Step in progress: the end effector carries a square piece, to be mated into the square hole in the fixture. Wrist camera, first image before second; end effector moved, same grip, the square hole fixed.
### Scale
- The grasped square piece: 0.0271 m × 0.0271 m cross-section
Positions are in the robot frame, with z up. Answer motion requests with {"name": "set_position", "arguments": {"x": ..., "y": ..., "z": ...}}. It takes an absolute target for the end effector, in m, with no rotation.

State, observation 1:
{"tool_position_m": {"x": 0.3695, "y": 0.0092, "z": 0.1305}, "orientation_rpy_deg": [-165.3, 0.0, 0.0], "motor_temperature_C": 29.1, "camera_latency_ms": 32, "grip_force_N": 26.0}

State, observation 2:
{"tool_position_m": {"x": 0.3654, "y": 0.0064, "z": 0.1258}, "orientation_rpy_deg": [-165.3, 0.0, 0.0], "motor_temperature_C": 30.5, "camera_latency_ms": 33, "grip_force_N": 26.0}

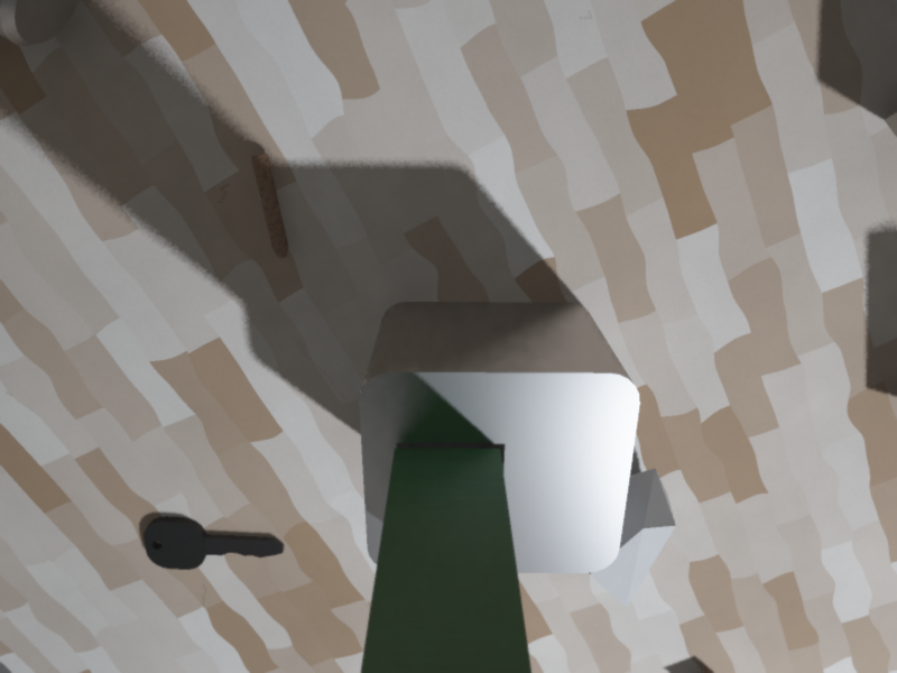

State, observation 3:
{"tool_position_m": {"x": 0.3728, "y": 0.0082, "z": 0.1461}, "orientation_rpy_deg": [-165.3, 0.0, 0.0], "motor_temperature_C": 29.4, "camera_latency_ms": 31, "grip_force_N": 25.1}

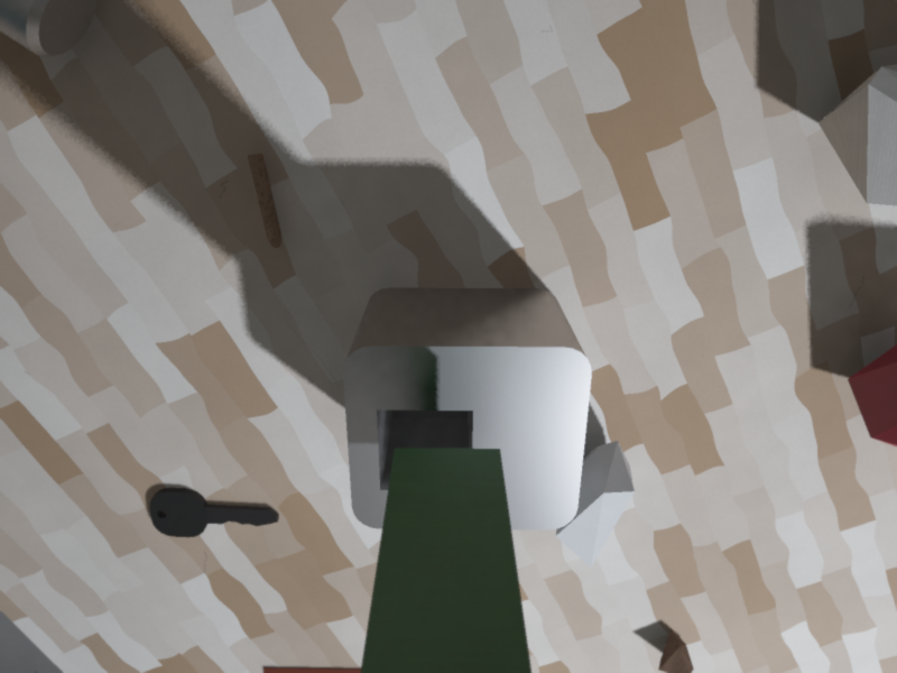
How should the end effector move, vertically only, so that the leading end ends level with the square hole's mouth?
{"name": "set_position", "arguments": {"x": 0.3728, "y": 0.0082, "z": 0.1256}}
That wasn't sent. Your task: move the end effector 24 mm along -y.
{"name": "set_position", "arguments": {"x": 0.3728, "y": -0.0158, "z": 0.1461}}
